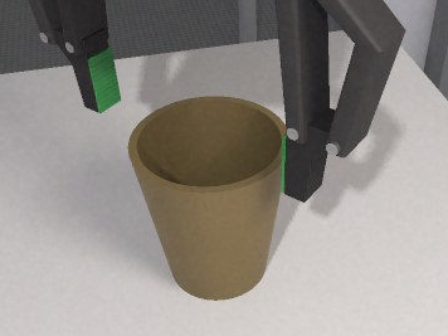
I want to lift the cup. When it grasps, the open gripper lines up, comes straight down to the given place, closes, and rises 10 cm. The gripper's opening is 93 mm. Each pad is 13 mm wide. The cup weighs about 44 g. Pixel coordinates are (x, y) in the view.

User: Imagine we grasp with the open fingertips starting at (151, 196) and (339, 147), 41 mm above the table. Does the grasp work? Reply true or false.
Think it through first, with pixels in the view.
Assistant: Way in: a finger hits the cup at (140, 135).
Answer: false
